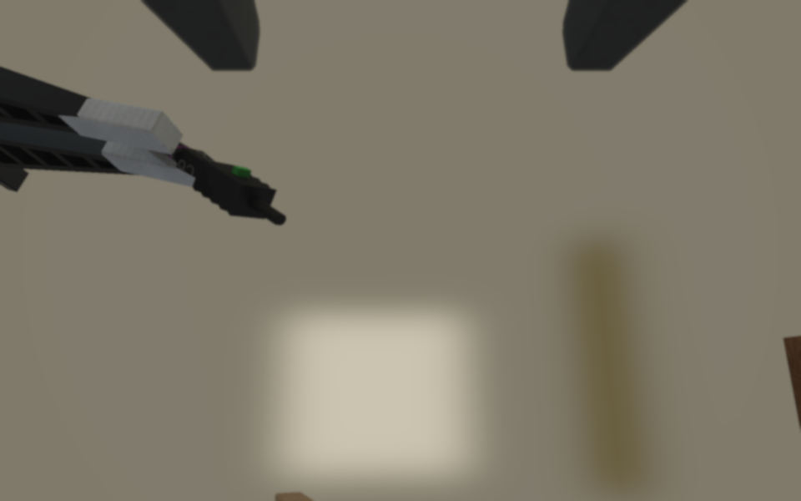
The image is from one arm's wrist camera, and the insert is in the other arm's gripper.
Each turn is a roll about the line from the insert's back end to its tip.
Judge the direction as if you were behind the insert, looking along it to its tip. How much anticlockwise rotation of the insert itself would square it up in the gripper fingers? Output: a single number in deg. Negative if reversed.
30
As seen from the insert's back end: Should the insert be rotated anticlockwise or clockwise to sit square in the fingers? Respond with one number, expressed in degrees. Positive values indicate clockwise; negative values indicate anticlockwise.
-30
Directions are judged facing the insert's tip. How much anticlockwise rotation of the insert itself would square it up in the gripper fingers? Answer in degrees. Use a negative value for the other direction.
-30
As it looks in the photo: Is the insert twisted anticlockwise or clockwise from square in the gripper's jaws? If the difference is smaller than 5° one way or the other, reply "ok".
Anticlockwise
